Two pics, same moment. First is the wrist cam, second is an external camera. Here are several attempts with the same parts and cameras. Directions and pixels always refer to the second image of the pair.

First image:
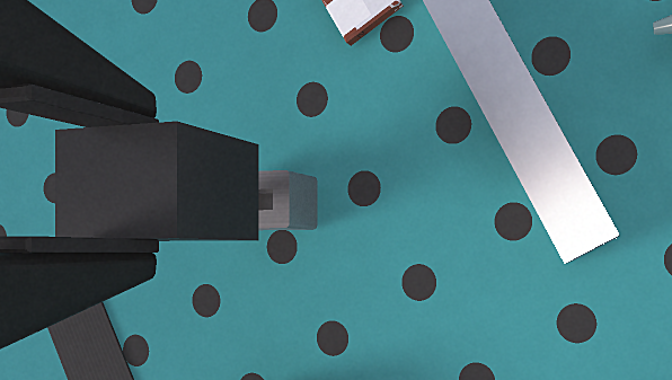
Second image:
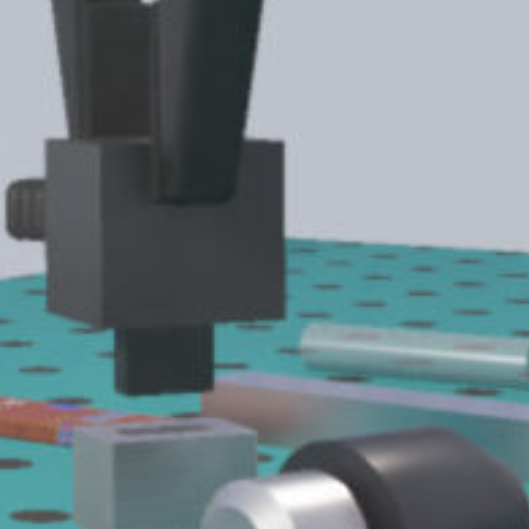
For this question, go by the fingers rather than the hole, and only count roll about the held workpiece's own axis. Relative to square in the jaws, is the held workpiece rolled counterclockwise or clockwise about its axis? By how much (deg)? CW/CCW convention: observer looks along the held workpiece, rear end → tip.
0°
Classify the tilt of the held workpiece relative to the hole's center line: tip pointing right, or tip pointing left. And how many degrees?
0°
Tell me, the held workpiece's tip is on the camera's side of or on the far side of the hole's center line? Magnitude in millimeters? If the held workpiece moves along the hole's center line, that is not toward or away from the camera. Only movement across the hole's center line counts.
0.0 mm
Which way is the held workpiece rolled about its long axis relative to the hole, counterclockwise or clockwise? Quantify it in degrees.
0°
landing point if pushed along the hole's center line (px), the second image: (164, 429)
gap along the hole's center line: 4.9 mm

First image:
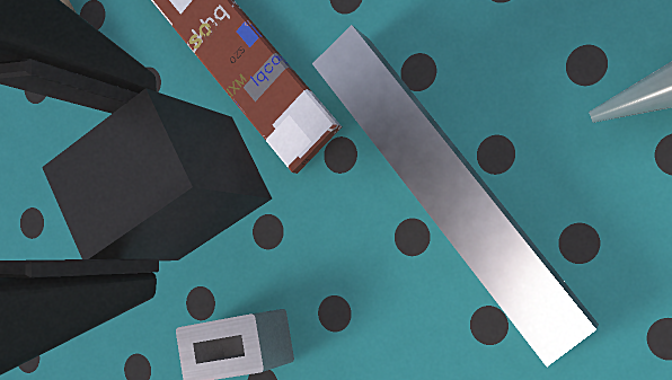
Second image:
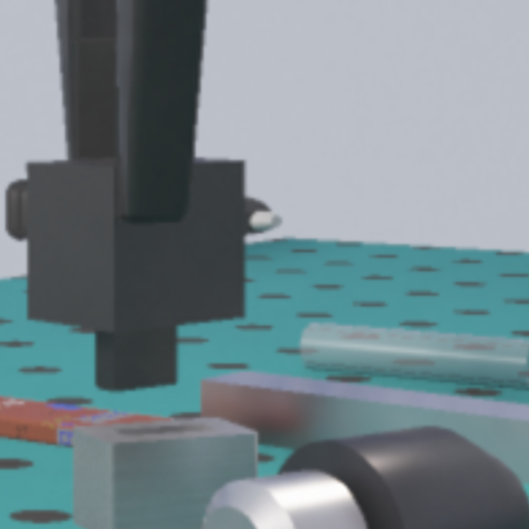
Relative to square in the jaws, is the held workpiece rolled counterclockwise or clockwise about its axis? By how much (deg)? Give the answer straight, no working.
counterclockwise, 29°
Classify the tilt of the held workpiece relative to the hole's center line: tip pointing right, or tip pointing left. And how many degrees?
0°
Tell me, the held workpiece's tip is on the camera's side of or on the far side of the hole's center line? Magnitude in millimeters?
far side, 34.6 mm
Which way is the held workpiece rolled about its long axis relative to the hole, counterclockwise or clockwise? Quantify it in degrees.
counterclockwise, 18°
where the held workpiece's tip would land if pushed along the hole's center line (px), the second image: (136, 387)
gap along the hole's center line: 0.1 mm

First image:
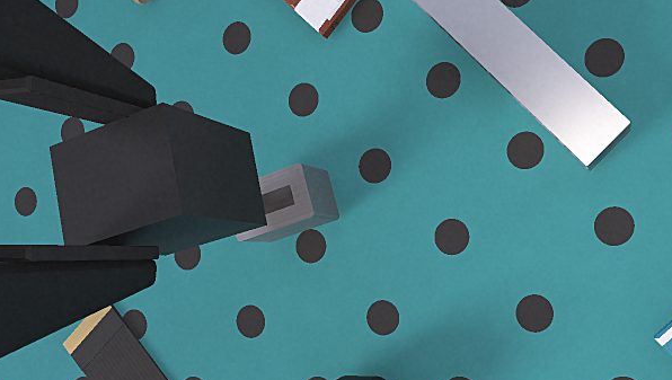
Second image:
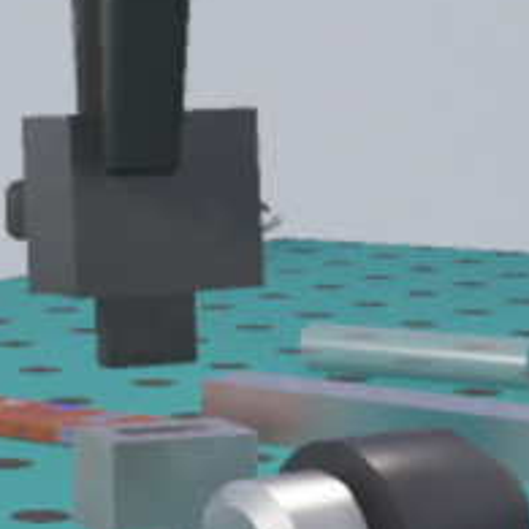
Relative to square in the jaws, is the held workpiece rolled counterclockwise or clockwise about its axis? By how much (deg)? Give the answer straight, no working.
counterclockwise, 14°
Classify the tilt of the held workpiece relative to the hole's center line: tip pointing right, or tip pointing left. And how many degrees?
right, 2°
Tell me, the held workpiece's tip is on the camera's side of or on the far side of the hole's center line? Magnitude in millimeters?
camera's side, 0.5 mm
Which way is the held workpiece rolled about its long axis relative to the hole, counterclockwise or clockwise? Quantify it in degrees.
clockwise, 2°
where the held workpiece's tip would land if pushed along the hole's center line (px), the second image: (147, 430)
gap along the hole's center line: 8.6 mm
